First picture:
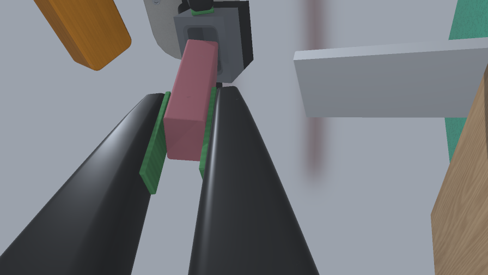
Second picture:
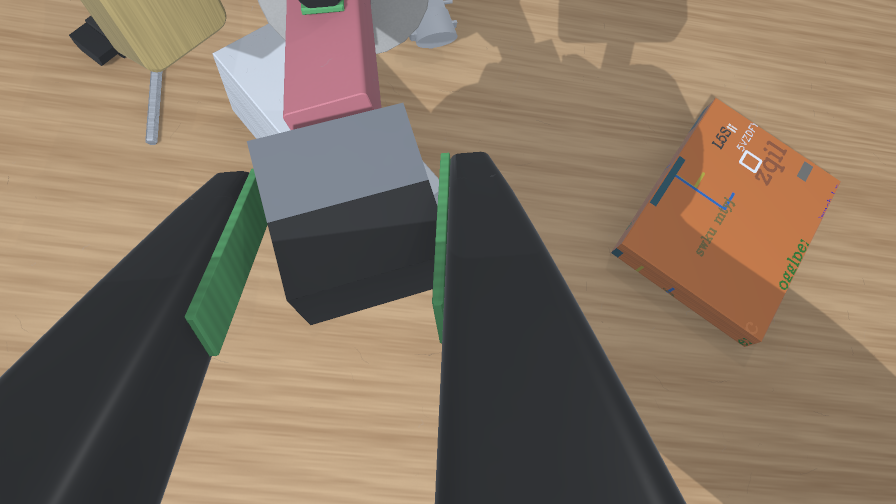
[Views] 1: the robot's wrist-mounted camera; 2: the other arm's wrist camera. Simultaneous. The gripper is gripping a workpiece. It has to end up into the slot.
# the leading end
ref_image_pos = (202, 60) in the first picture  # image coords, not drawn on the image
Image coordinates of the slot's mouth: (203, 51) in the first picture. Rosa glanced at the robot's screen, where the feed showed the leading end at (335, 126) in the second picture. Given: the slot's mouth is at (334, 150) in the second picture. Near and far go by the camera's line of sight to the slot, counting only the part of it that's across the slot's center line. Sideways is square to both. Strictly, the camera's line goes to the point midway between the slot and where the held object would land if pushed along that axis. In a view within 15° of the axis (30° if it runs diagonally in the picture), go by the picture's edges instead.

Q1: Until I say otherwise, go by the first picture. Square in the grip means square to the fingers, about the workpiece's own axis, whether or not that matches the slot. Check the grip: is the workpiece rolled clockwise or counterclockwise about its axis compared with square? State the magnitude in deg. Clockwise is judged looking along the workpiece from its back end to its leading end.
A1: 12° clockwise
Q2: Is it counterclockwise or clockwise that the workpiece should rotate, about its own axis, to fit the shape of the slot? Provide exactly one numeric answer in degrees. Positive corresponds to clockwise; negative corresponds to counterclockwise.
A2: -12
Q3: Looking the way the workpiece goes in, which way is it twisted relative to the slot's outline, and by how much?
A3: Clockwise, 12°
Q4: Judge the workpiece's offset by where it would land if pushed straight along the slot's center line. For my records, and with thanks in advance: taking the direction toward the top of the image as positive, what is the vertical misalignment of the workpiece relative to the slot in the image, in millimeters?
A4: -3 mm
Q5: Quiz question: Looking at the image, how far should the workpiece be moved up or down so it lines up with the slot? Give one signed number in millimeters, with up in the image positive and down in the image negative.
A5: +3 mm
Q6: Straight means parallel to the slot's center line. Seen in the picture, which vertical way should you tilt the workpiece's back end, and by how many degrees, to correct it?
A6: Up, 19°
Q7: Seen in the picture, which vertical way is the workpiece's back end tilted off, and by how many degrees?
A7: Down, 19°
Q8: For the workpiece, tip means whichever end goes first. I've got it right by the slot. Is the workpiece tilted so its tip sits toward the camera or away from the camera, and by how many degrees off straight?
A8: Tip away from the camera, 10°
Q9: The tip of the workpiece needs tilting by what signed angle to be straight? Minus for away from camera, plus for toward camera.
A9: +10°
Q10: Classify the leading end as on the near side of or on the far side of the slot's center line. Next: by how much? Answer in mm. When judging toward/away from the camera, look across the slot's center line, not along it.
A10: 2 mm to the near side
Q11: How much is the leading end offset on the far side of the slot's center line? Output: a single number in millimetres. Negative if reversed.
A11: -2
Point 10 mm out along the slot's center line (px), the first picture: (191, 59)
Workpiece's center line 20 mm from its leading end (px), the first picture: (196, 89)
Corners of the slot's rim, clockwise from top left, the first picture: (185, 28), (214, 28), (220, 72), (193, 71)
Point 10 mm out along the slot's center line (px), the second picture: (321, 104)
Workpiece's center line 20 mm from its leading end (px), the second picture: (332, 60)
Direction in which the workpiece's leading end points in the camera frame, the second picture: [0.14, 0.82, -0.56]
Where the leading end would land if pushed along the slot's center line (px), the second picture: (343, 155)
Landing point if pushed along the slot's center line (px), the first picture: (209, 54)
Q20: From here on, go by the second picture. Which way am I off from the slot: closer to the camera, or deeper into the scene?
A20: Deeper into the scene.
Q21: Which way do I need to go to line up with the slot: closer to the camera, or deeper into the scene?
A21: Closer to the camera.
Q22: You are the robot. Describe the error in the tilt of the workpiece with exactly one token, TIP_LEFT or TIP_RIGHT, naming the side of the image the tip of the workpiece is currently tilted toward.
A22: TIP_LEFT
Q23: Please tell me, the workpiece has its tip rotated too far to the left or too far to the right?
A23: Too far to the left.
